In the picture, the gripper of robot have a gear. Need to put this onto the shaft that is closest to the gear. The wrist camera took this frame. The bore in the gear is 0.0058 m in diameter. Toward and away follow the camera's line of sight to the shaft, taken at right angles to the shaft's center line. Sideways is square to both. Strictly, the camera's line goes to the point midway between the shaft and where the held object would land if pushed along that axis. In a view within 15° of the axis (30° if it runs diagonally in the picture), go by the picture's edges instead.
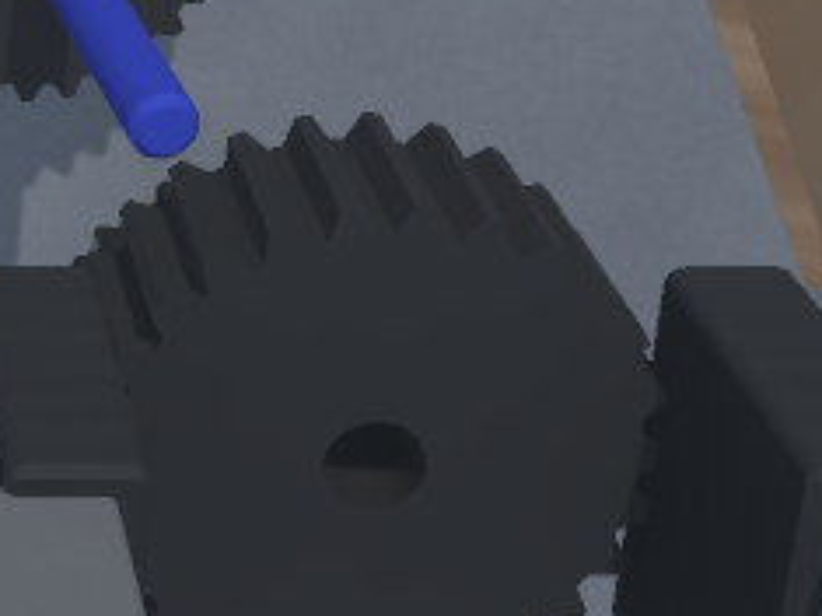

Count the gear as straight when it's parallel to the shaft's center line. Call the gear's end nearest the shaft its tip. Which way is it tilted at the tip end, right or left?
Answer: right
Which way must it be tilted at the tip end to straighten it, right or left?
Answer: left
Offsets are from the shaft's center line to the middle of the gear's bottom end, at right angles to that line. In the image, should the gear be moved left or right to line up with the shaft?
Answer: Left
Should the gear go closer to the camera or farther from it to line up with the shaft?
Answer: Farther
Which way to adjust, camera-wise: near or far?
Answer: Far.
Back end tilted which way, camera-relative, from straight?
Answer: Toward the camera.
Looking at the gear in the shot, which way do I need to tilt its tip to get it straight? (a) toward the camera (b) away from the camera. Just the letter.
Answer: a
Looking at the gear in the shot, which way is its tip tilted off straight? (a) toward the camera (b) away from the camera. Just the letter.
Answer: b
